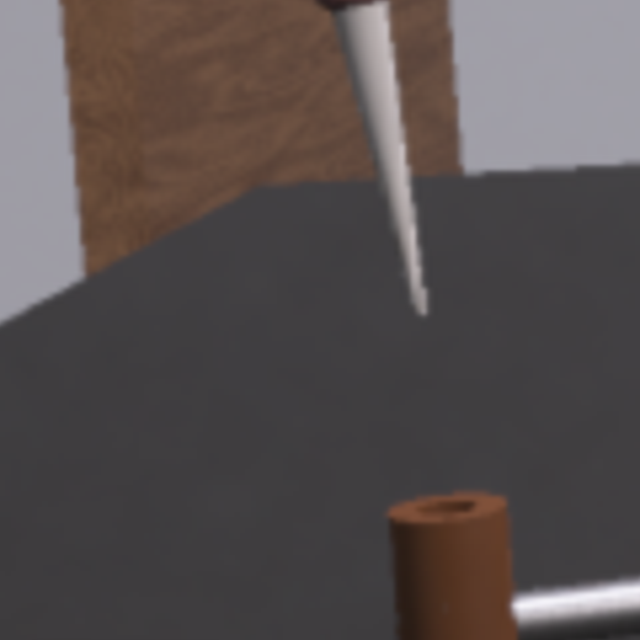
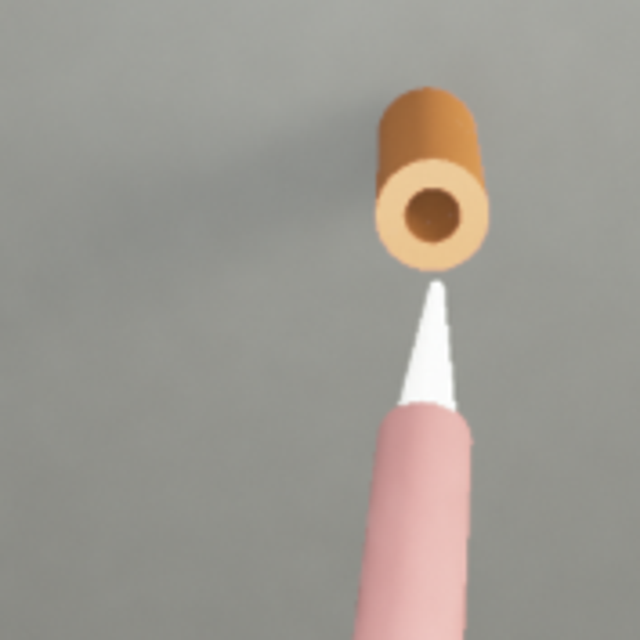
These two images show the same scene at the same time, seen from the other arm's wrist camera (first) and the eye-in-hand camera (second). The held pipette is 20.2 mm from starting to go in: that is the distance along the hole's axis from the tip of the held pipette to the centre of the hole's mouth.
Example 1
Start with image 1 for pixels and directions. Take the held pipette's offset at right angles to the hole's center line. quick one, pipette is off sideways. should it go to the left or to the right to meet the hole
to the right
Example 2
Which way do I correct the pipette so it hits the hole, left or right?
right
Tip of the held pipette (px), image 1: [420, 311]
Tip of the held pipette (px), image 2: [436, 286]
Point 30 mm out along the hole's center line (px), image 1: [424, 212]
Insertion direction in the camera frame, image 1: [0.07, 0.99, 0.09]
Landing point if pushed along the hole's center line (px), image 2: [431, 227]
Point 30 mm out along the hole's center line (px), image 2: [439, 306]
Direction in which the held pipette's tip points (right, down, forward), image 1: [0.18, 0.98, 0.10]
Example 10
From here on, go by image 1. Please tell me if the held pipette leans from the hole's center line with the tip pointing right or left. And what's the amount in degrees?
7° right
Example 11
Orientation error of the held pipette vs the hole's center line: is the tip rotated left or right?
Right
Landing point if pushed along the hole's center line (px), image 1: [435, 509]
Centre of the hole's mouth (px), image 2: [432, 215]
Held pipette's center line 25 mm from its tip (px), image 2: [426, 403]
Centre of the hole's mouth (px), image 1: [447, 507]
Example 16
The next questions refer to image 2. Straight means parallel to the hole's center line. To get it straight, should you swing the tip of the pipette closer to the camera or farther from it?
farther
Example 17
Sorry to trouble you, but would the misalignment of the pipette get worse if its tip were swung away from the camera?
No
